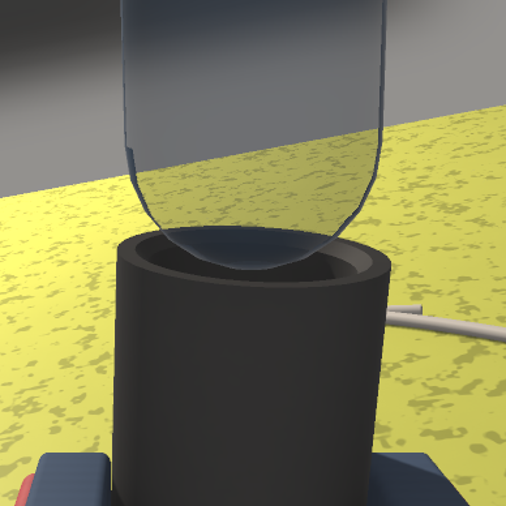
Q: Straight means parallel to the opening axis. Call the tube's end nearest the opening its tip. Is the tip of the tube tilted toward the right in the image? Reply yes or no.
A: yes

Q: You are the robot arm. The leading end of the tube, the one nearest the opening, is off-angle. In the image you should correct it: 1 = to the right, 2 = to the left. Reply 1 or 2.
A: 2

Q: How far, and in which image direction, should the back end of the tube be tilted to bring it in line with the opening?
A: 3° to the right

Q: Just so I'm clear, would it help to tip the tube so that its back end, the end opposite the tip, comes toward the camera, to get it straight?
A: Yes

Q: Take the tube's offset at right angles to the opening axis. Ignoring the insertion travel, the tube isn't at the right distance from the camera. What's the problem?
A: It's too close to the camera.

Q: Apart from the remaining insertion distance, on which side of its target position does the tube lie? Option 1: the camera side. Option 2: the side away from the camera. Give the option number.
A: 1

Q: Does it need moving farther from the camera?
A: Yes.
